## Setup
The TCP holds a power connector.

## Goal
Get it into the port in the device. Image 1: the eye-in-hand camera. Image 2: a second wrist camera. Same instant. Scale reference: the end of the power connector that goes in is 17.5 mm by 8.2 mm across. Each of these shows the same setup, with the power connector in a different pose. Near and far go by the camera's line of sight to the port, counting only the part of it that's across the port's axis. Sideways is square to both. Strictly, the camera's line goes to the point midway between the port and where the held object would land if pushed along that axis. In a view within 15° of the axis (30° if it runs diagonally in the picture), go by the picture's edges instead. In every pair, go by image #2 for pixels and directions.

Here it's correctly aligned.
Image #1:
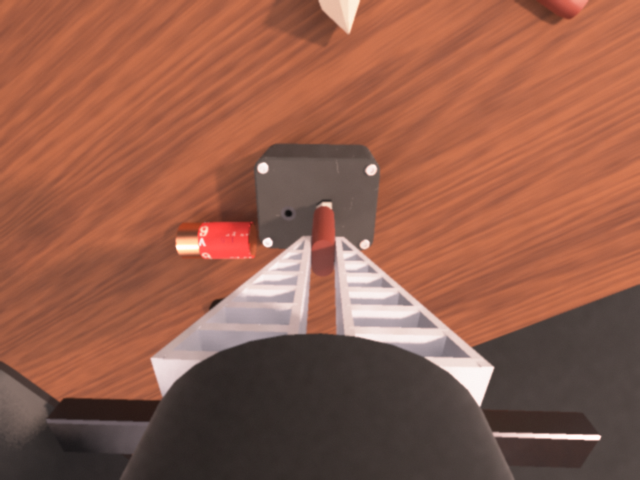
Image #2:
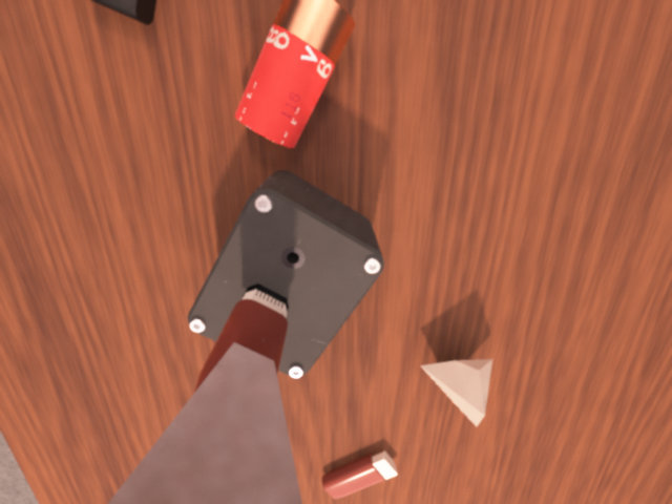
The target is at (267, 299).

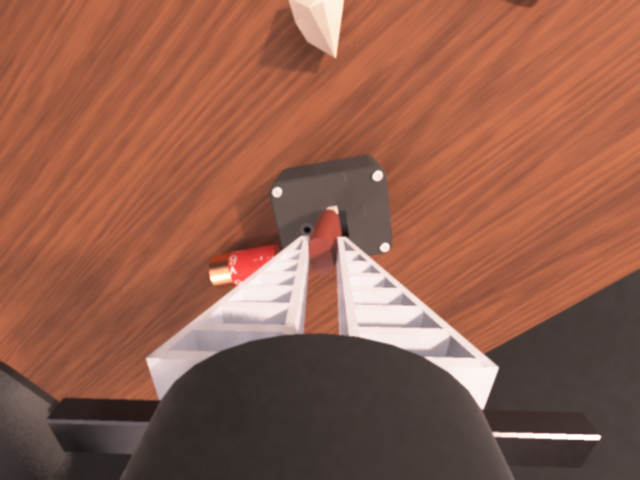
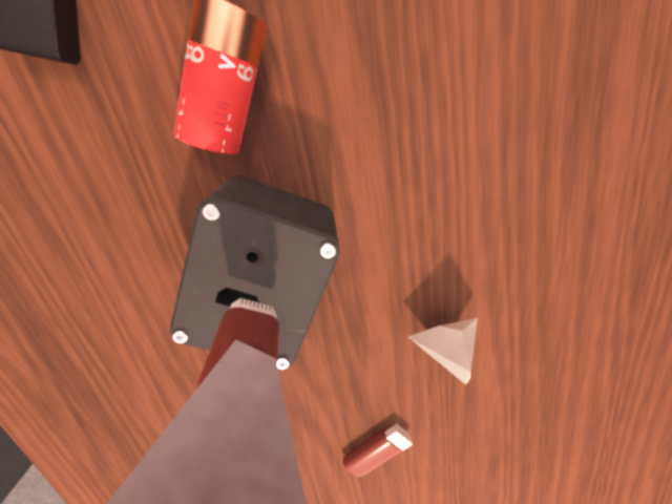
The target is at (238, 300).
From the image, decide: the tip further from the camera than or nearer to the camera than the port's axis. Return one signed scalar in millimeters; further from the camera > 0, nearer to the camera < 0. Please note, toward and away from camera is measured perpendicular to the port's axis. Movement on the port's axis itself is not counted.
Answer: -4.2

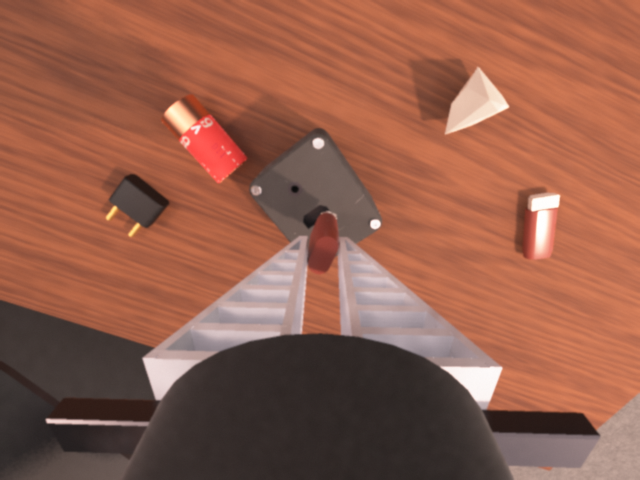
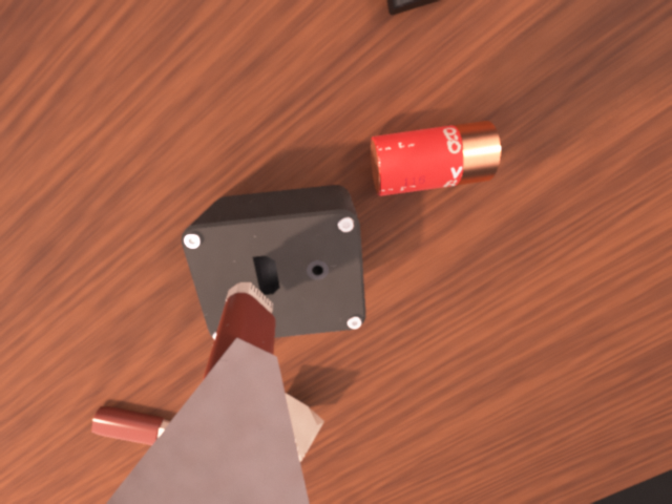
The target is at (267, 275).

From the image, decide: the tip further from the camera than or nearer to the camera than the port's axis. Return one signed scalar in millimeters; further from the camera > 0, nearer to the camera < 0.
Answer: +4.5

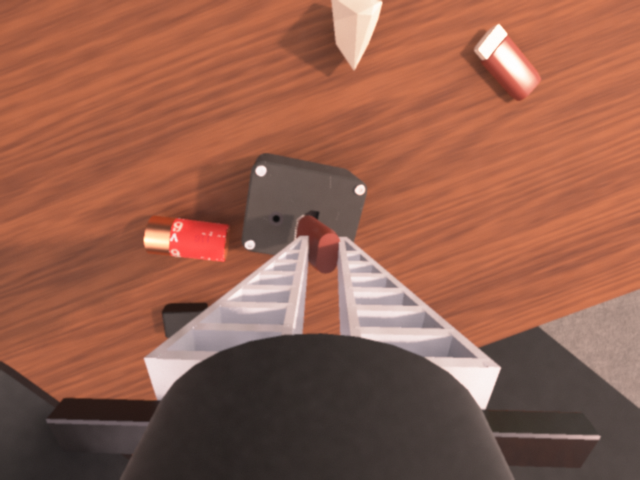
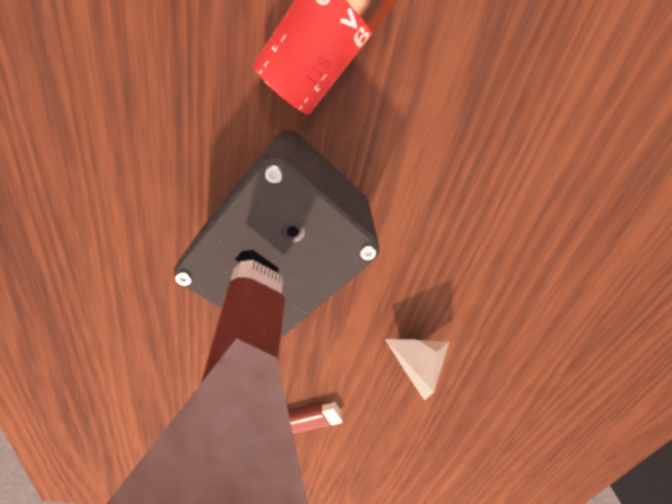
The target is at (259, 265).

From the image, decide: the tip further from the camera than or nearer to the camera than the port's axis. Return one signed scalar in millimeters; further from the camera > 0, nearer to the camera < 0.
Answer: -5.3

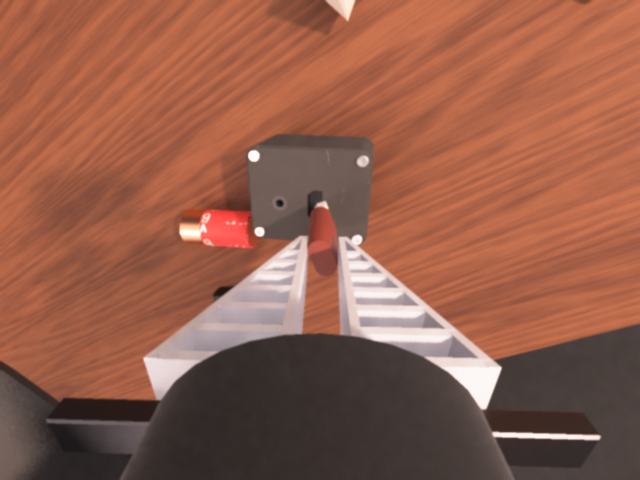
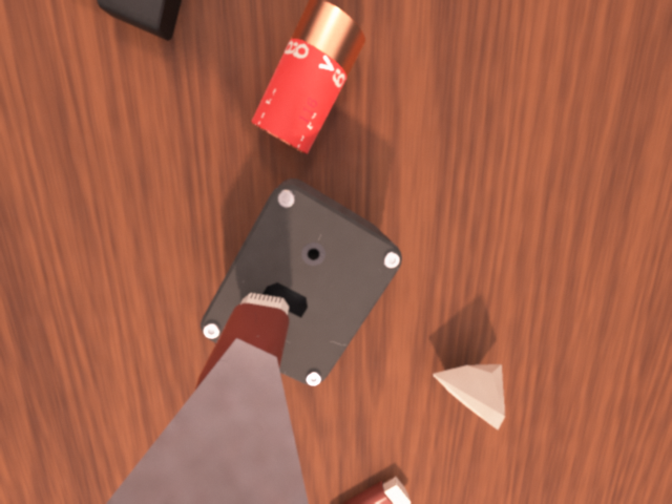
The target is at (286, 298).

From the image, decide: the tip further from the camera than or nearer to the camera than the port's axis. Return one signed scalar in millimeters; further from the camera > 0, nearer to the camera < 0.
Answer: +3.3
